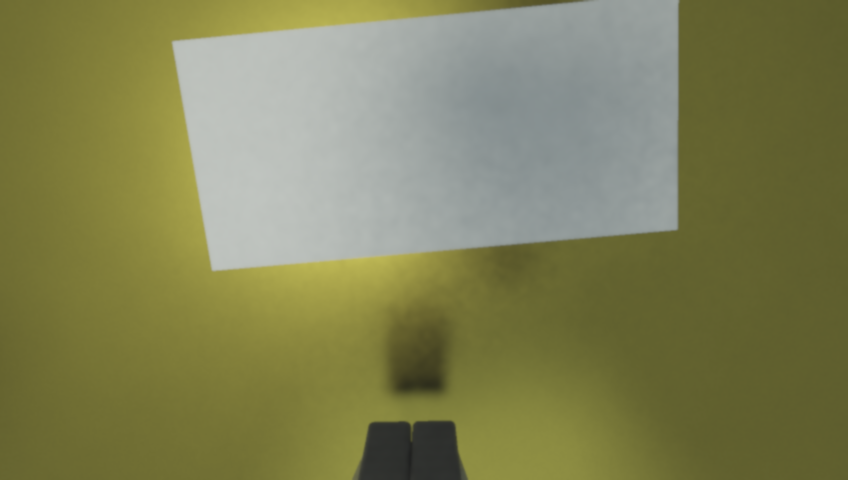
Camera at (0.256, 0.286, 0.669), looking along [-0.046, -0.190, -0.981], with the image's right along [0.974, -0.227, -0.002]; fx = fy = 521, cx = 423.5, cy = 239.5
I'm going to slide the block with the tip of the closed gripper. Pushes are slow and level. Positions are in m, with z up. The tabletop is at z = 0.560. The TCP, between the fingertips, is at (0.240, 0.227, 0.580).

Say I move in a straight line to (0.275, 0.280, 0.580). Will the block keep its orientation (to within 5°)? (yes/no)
no

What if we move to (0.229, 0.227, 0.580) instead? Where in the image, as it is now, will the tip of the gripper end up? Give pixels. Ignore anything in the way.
(356, 473)
